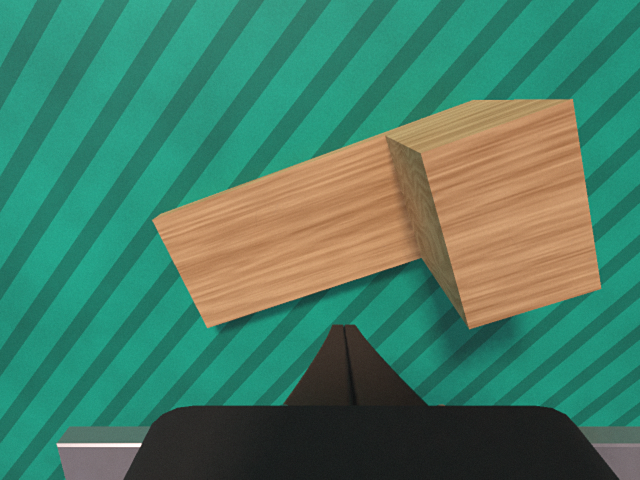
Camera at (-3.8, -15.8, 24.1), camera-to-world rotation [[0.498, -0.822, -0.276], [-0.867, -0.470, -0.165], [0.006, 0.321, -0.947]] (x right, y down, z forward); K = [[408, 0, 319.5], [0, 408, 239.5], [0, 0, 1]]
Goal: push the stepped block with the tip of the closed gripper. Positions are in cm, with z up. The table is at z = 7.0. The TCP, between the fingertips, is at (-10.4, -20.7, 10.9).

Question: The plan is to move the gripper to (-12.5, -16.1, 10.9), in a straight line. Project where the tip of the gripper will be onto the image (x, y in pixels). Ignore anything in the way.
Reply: (206, 323)

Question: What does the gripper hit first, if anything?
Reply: Nothing
